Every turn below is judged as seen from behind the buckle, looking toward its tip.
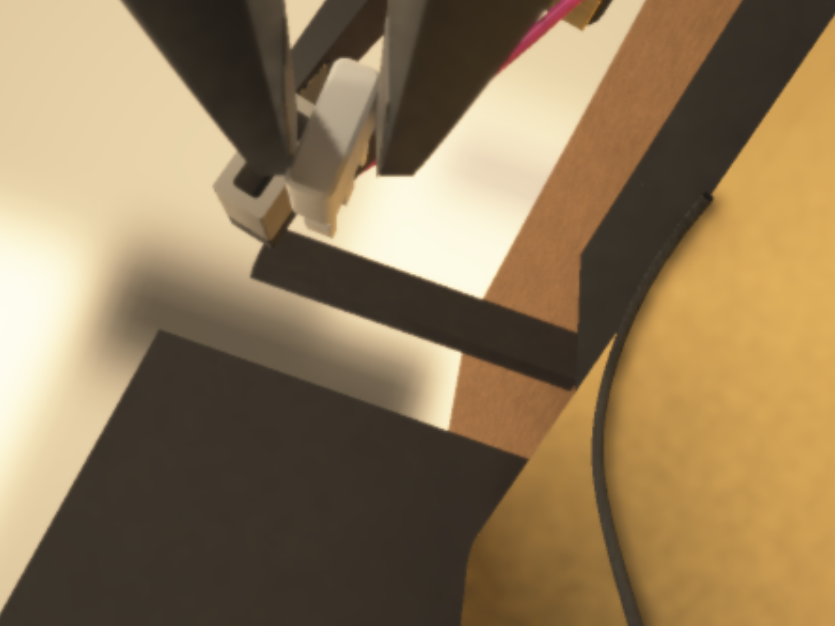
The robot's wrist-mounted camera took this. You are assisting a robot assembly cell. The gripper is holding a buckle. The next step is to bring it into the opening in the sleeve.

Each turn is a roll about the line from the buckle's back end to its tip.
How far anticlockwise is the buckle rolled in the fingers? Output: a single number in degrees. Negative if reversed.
-22
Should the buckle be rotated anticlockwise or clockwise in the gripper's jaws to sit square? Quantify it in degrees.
anticlockwise, 22°
